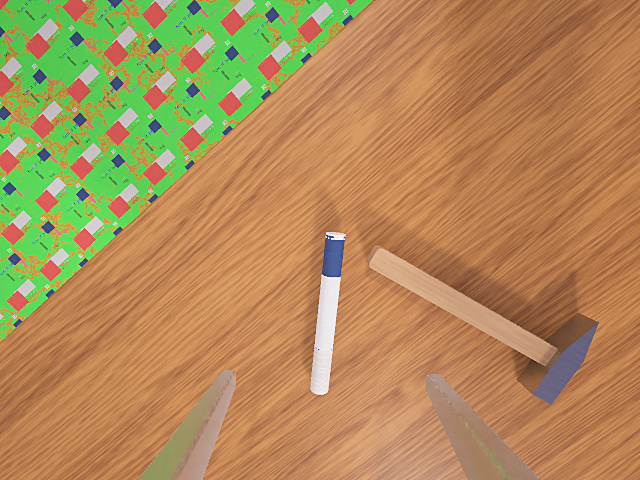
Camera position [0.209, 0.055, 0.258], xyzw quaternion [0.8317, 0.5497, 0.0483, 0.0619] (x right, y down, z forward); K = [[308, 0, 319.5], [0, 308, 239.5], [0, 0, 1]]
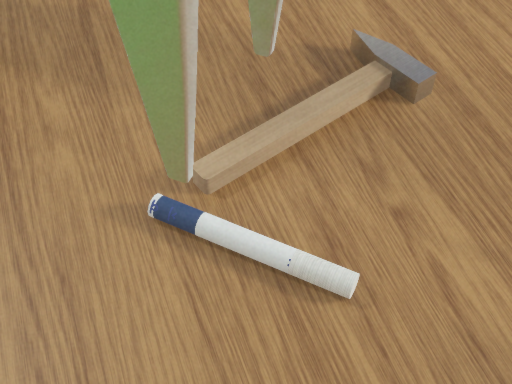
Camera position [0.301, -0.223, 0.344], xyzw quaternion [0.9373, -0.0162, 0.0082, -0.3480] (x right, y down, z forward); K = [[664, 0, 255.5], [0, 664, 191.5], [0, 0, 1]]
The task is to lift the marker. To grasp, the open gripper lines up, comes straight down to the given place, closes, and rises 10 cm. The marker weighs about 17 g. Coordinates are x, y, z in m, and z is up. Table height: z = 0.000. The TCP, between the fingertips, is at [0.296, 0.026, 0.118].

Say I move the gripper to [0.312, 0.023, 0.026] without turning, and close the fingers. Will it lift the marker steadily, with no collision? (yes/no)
no

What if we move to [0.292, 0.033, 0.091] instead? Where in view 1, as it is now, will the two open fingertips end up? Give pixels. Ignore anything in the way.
[254, 338] and [416, 341]

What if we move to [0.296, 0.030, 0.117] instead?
[244, 373] and [431, 376]

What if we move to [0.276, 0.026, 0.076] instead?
[239, 309] and [391, 313]

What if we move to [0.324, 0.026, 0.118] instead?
[259, 424] and [444, 427]

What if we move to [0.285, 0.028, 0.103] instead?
[236, 342] and [411, 346]

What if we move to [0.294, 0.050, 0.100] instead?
[283, 338] and [453, 341]

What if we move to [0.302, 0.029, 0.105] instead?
[251, 369] and [425, 373]
